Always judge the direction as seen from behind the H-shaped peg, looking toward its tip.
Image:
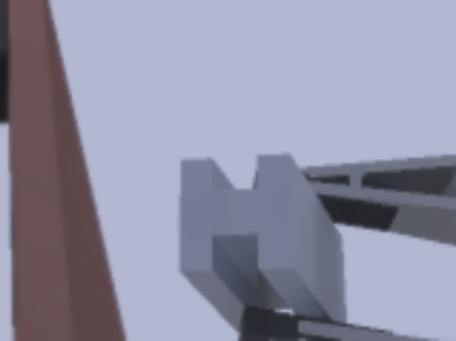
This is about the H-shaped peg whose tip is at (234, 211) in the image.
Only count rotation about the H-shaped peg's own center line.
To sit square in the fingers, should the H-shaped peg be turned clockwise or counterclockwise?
Counterclockwise

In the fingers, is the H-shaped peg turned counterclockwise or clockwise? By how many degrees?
6 deg clockwise
